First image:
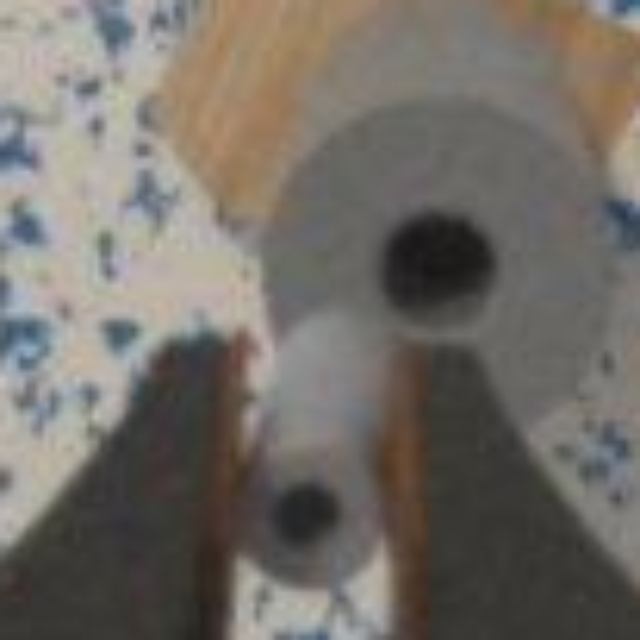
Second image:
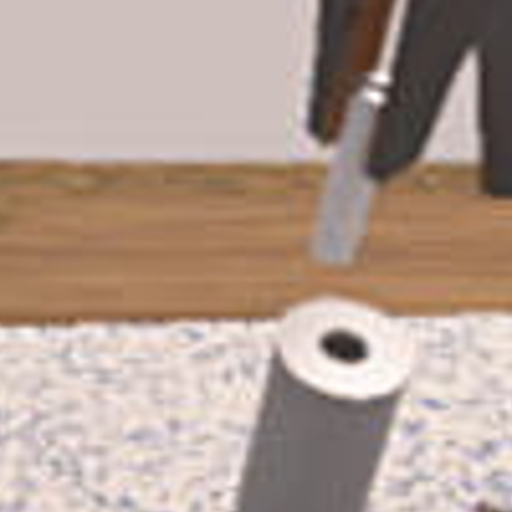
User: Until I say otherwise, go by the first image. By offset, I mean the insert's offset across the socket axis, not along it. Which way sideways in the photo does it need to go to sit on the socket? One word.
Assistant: right

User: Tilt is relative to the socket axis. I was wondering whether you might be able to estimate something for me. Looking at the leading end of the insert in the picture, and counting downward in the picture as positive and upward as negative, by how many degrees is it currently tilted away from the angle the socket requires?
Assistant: +2°

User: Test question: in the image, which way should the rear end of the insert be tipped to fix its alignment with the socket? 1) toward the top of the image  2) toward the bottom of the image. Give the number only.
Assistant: 2

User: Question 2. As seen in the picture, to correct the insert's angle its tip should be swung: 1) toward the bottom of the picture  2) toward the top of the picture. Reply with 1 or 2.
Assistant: 2

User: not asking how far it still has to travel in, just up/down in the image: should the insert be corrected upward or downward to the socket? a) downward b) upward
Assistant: b

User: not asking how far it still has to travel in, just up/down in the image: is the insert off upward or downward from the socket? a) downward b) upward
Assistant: a

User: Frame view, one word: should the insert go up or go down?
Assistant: up
